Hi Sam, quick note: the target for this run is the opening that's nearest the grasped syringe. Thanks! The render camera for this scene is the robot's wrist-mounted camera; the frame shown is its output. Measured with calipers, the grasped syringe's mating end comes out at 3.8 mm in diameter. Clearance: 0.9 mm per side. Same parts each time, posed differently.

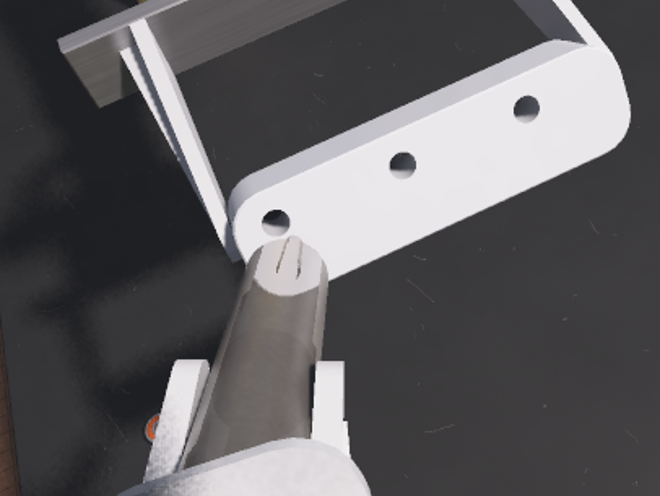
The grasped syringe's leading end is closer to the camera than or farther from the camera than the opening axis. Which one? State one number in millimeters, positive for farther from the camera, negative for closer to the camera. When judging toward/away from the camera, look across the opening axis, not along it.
-3.7

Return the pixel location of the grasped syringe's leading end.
(293, 243)

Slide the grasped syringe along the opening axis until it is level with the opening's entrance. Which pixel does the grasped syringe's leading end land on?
(276, 203)

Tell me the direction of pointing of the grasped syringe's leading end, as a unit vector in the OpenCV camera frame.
[-0.01, -0.37, 0.93]

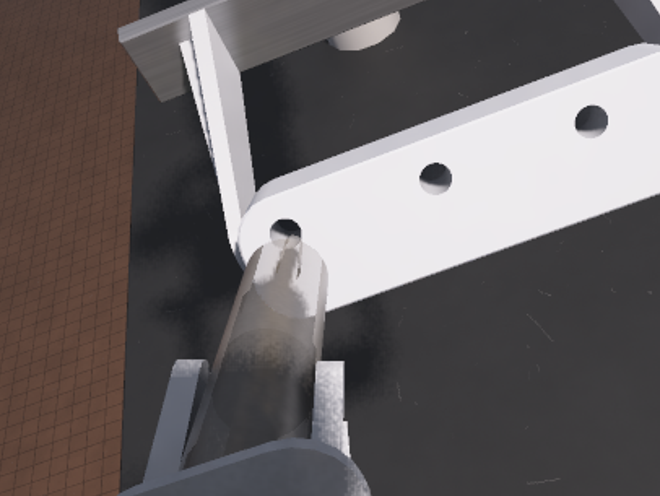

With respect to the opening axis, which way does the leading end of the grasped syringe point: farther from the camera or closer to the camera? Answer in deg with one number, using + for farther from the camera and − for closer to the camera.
-3.8

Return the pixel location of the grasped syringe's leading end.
(293, 243)

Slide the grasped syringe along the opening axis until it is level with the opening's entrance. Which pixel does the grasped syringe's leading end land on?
(296, 235)

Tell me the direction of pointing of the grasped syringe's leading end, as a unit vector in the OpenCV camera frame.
[-0.01, -0.37, 0.93]

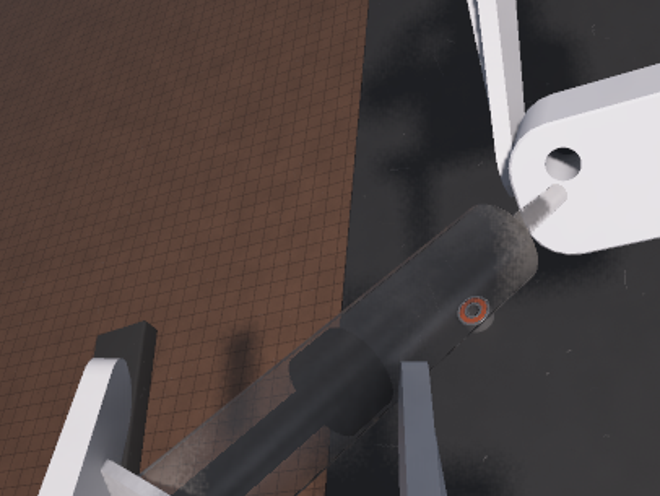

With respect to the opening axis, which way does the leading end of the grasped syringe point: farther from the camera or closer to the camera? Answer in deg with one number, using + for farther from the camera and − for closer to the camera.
-15.1

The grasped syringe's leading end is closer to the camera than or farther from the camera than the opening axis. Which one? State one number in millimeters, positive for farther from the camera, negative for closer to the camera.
+0.5

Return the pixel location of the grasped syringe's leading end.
(558, 192)

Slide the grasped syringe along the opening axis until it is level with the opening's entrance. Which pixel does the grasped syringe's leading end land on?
(562, 167)

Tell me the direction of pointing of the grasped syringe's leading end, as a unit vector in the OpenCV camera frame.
[0.67, -0.52, 0.53]

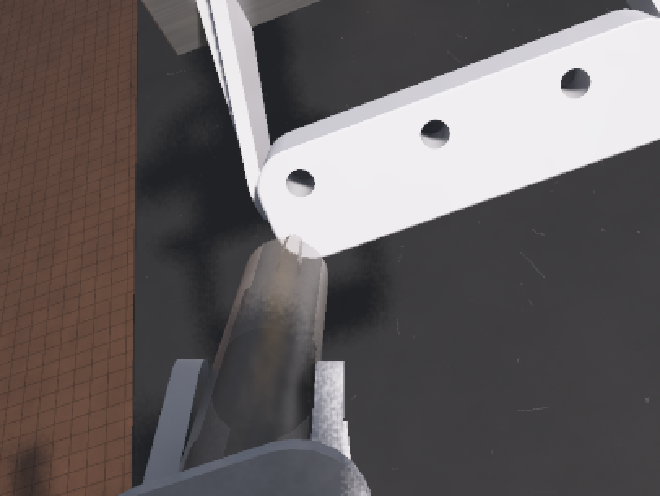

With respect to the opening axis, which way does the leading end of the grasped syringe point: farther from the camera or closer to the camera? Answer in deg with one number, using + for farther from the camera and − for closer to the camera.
0.0

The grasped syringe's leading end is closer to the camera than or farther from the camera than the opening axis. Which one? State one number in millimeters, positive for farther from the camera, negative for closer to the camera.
+2.5

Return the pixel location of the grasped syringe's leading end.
(293, 242)

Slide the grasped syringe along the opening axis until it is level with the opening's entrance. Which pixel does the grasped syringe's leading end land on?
(303, 196)

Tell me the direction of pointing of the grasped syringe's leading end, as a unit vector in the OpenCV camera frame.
[-0.01, -0.37, 0.93]

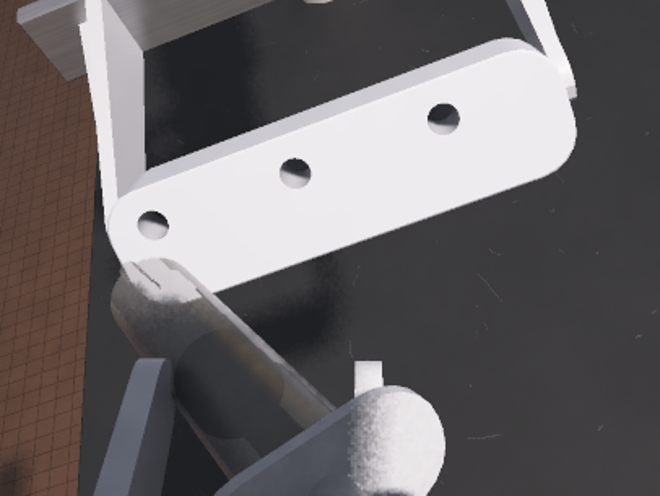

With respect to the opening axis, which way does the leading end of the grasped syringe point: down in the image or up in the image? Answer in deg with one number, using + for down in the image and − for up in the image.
+2.7

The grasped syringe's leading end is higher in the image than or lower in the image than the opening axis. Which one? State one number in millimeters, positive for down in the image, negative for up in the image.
+1.7

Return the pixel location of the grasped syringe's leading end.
(129, 270)

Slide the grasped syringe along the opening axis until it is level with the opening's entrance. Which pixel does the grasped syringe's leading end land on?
(153, 234)

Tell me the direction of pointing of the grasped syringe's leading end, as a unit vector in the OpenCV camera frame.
[-0.49, -0.27, 0.83]

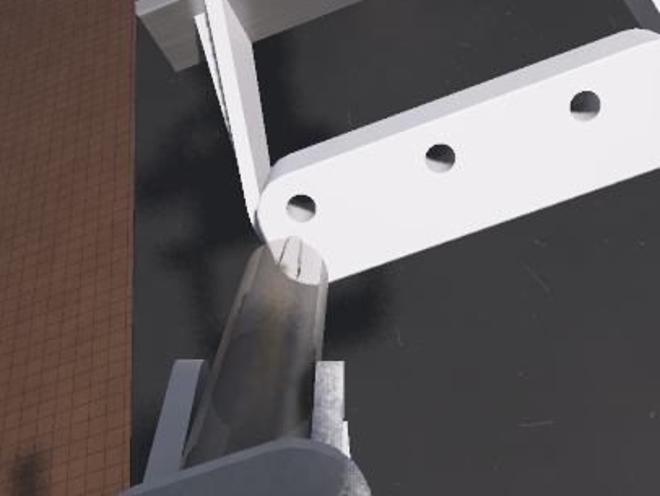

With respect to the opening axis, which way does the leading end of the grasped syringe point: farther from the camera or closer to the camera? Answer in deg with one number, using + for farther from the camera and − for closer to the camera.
0.0

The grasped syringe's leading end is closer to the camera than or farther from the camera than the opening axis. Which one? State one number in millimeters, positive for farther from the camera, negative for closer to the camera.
0.0

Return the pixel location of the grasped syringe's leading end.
(293, 243)

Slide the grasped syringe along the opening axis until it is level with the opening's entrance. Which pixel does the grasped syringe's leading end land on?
(301, 208)

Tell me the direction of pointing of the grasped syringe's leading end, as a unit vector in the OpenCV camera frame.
[-0.01, -0.37, 0.93]

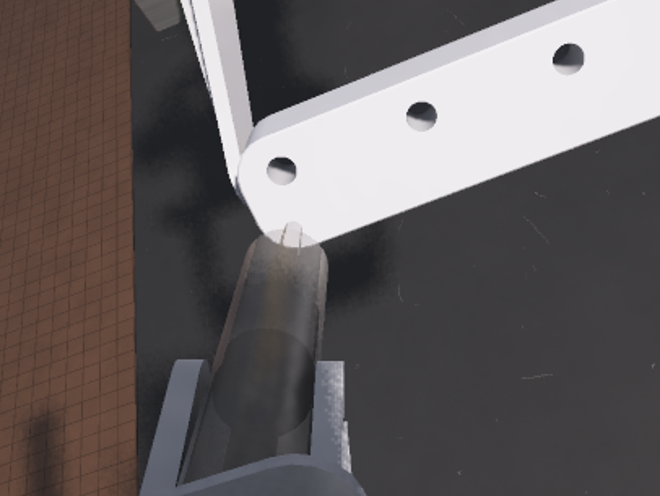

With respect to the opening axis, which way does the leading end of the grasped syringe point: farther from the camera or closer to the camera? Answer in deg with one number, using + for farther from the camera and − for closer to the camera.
0.0

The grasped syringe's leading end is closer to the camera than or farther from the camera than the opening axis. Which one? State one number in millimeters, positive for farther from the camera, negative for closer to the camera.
+2.8

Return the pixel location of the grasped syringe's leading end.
(293, 229)

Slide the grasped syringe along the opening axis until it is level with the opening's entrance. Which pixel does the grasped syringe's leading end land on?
(300, 189)

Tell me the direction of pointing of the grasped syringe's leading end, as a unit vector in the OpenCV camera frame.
[-0.01, -0.42, 0.91]

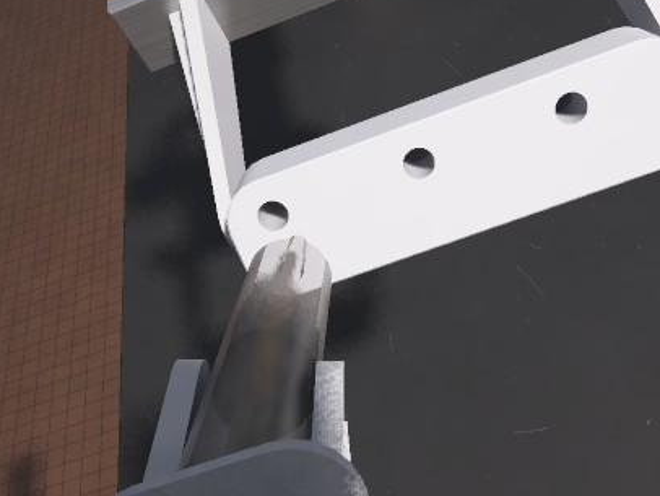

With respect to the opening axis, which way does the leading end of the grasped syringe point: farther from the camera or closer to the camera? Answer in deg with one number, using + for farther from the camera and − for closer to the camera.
-0.3

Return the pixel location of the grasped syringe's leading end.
(298, 243)

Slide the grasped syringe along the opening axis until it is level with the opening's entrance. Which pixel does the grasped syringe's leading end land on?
(302, 222)

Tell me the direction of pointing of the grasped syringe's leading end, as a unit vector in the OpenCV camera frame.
[0.00, -0.37, 0.93]
